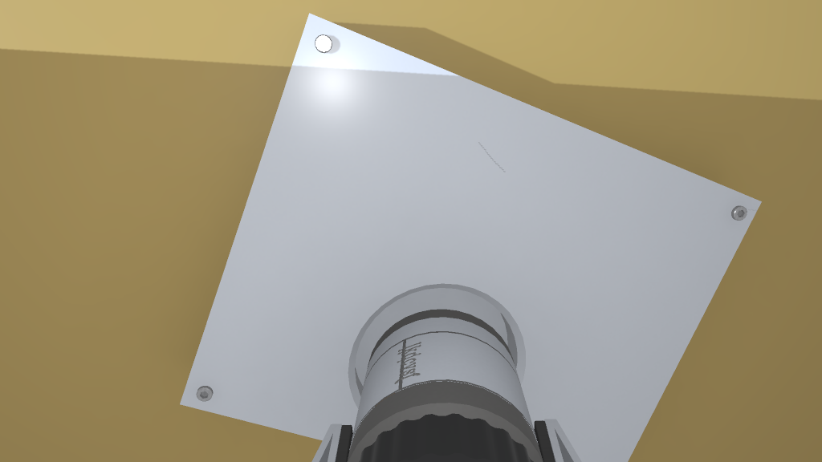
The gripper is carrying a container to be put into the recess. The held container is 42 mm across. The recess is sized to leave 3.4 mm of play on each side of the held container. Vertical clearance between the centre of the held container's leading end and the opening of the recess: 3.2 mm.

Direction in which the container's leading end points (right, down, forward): [0.03, -0.26, 0.96]
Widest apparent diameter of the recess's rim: 166 px
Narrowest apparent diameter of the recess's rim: 147 px
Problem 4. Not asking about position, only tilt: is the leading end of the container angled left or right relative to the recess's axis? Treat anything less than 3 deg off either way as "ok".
Right
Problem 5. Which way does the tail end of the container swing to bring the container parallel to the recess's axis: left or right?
Right
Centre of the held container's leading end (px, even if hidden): [440, 374]
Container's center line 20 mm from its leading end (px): [442, 413]
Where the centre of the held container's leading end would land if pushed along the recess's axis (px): [438, 368]
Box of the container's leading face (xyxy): [375, 313, 507, 431]
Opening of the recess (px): [438, 368]
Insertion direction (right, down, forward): [-0.13, -0.25, 0.96]
